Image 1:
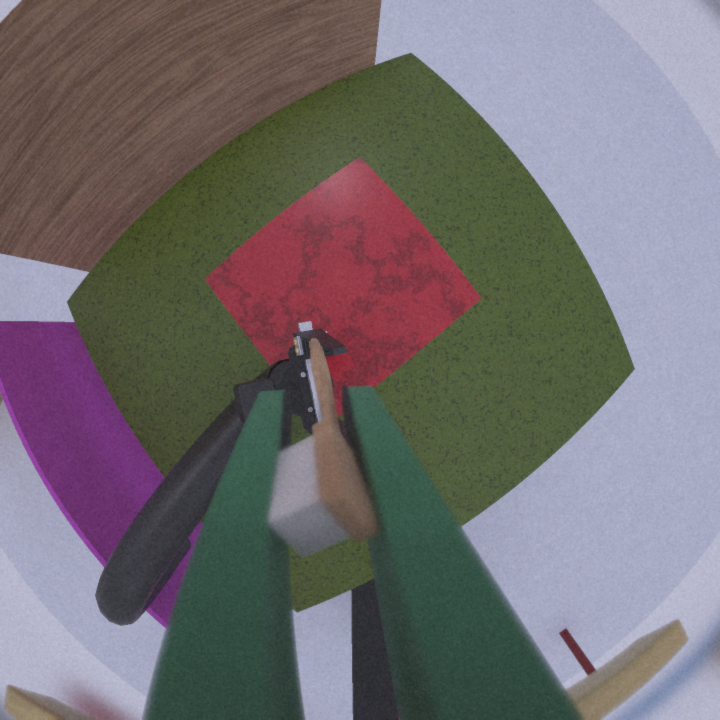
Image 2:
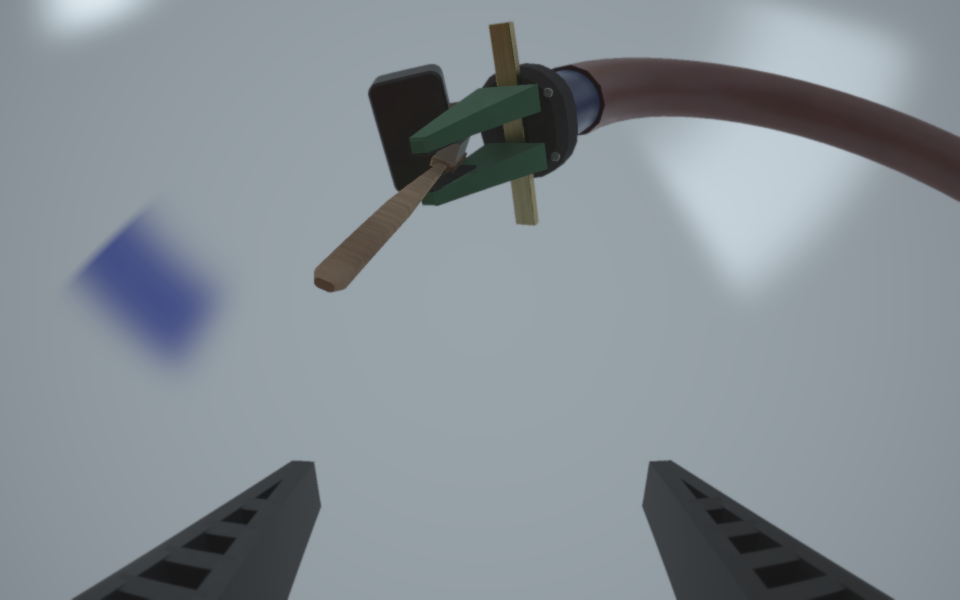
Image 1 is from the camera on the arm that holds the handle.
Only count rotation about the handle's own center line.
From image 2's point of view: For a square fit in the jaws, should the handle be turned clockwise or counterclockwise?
Counterclockwise
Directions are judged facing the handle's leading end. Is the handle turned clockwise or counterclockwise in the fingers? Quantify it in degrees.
Clockwise, 27°
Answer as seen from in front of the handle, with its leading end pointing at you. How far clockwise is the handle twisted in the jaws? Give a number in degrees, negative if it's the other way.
27
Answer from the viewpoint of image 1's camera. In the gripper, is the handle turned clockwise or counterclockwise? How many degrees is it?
Counterclockwise, 27°
